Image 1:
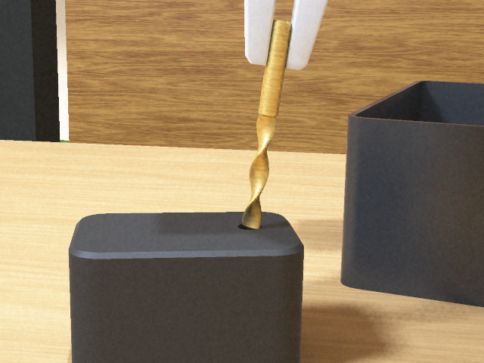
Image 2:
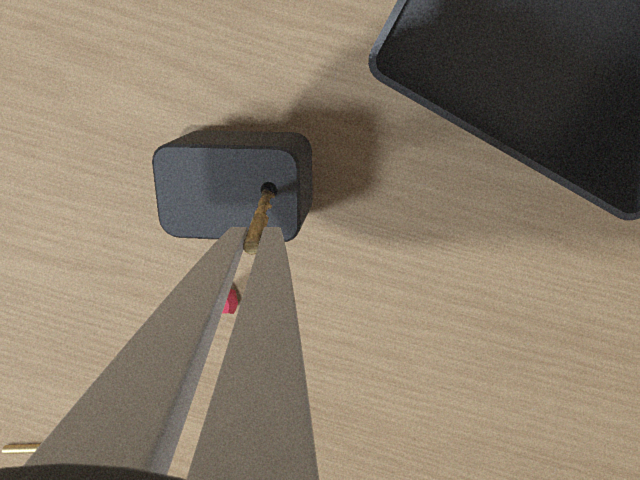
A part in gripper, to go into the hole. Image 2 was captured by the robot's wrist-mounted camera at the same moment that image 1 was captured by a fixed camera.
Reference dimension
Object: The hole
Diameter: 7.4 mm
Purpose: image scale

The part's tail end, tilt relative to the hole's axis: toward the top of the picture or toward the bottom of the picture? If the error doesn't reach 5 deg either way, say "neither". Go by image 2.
neither
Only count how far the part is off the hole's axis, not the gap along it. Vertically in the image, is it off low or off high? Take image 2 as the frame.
Low
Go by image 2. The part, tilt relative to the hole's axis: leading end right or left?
left
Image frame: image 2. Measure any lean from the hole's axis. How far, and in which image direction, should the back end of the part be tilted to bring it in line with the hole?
7.3° to the left
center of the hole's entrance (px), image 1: (250, 226)
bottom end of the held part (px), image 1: (250, 226)
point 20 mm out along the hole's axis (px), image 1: (251, 159)
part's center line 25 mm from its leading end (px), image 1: (263, 143)
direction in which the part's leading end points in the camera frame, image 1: [-0.14, 0.97, 0.22]
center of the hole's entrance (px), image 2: (268, 190)
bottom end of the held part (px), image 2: (268, 193)
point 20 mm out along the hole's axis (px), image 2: (257, 203)
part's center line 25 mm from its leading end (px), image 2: (262, 212)
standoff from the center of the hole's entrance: 0.5 mm
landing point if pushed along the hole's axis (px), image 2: (269, 193)
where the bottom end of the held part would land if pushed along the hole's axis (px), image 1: (250, 228)
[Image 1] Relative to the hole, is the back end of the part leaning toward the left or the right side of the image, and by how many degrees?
Toward the right side, 7.3 degrees
